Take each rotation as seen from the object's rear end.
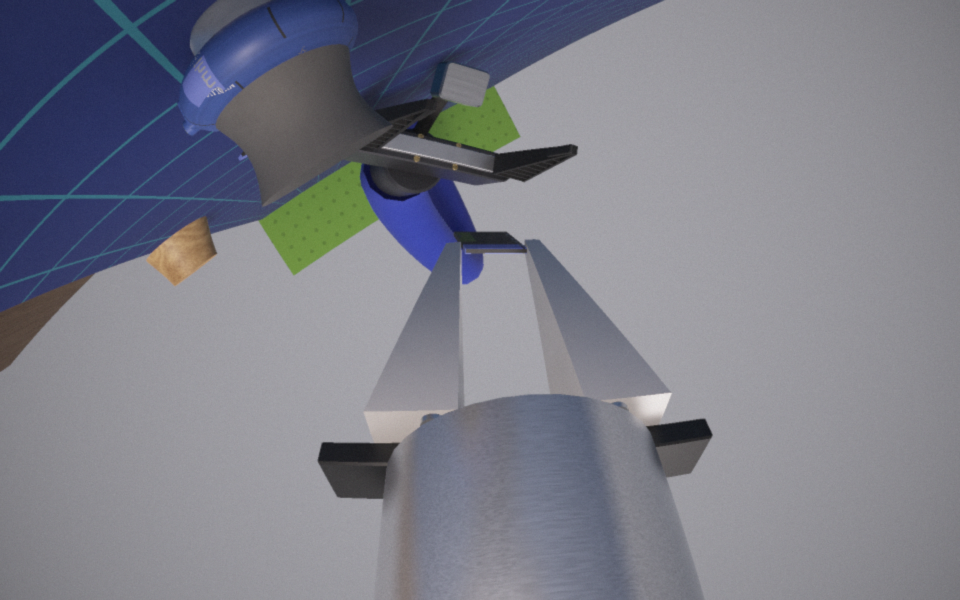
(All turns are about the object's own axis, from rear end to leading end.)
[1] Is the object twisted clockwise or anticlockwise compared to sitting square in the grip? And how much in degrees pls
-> Clockwise, 5 degrees
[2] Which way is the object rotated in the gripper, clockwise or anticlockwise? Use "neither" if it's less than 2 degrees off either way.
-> Clockwise
